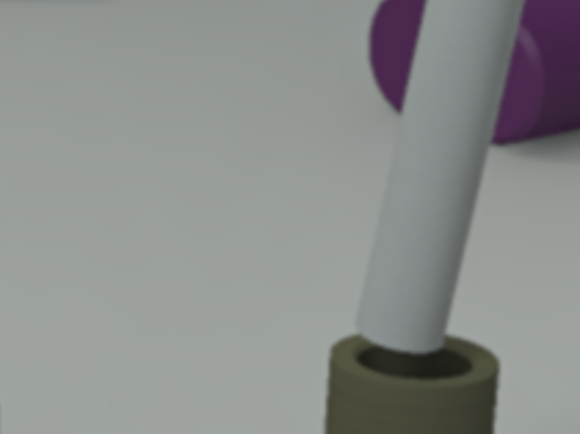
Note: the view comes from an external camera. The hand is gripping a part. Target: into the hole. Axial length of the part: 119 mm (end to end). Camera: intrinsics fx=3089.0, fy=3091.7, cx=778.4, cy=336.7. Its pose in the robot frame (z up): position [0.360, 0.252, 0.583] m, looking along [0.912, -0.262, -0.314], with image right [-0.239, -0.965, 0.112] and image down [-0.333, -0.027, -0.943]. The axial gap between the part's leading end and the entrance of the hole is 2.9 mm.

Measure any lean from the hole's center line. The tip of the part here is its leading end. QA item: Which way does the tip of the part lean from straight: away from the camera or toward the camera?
The tip leans 3° away from the camera.
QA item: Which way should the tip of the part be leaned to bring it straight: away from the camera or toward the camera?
The tip should be leaned 3° toward the camera.
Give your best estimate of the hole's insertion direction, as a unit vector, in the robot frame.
[0.00, 0.00, -1.00]
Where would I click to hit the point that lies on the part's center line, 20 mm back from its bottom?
(451, 105)
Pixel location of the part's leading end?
(399, 333)
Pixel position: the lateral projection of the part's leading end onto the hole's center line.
(417, 324)
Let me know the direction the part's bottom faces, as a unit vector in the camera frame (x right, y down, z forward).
[-0.25, 0.91, 0.34]
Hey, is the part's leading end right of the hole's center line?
no
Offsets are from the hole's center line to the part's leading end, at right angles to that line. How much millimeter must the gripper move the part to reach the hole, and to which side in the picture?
1 mm to the right
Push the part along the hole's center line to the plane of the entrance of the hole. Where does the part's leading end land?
(396, 366)
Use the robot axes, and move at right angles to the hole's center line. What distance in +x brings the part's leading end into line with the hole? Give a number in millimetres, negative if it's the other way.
2
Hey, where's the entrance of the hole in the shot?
(415, 357)
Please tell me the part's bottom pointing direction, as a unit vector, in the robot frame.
[0.06, 0.13, -0.99]
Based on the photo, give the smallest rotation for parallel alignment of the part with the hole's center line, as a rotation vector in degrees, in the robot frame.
[-7, 4, 0]
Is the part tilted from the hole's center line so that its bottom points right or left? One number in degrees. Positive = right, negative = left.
-8
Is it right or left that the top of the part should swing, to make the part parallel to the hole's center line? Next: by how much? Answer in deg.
left, 8°
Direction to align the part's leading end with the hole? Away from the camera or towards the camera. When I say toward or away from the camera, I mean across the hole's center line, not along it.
away
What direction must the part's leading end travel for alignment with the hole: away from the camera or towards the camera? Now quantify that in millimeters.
away, 3 mm
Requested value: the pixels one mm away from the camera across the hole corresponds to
4.0
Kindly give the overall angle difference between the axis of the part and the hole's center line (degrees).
8°
